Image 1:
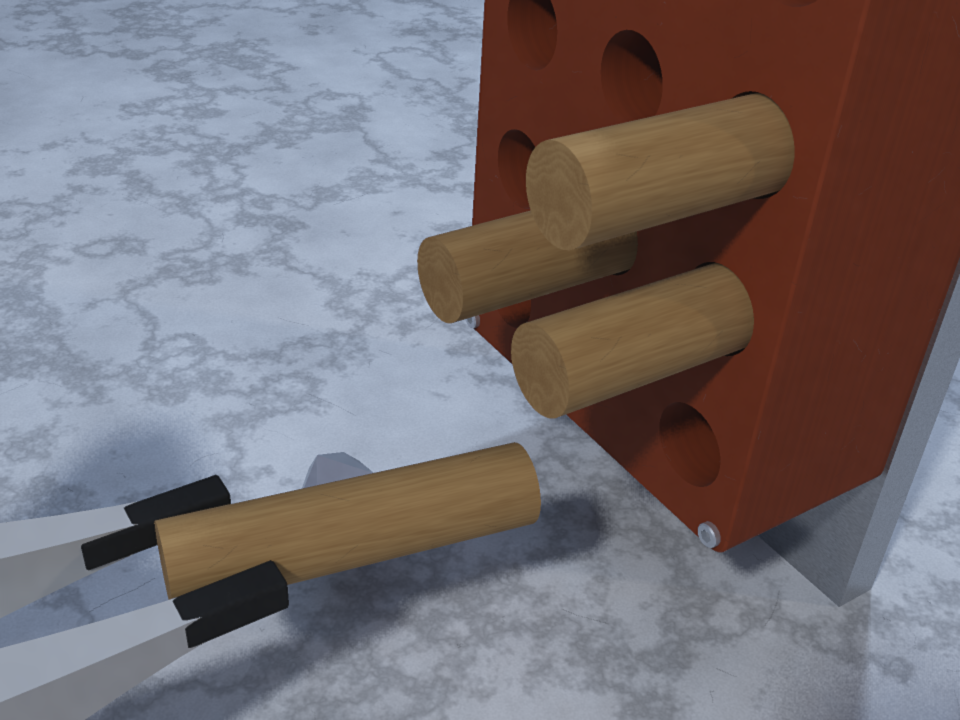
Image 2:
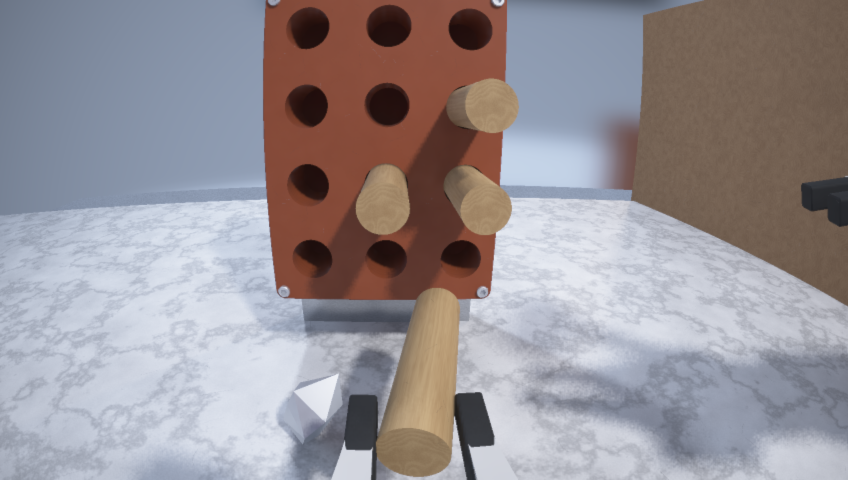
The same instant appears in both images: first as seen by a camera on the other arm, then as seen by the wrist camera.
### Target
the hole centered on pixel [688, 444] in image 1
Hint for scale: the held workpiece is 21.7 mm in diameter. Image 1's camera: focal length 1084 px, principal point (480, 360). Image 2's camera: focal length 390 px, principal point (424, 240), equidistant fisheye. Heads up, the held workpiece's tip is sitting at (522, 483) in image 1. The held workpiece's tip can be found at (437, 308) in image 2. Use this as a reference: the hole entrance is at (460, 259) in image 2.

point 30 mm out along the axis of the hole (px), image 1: (598, 482)
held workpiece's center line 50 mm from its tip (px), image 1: (336, 526)
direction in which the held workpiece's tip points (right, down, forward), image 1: [0.92, -0.17, 0.35]
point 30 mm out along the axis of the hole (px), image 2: (470, 281)
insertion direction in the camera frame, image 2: [-0.07, -0.32, 0.95]
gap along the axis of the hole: 40.2 mm
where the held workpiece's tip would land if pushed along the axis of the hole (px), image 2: (430, 274)
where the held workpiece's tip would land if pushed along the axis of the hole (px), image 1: (642, 435)
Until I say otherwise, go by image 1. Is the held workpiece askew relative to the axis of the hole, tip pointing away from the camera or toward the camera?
toward
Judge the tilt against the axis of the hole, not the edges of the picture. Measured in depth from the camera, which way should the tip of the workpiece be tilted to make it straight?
Away from the camera
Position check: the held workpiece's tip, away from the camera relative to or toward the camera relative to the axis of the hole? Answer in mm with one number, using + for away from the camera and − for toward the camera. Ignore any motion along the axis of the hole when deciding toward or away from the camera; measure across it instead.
18.2
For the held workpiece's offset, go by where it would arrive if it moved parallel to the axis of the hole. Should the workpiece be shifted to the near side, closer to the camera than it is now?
Yes
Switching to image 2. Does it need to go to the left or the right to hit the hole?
right
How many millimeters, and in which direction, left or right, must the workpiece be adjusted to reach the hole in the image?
19.2 mm, right
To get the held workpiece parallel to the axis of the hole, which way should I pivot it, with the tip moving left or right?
left
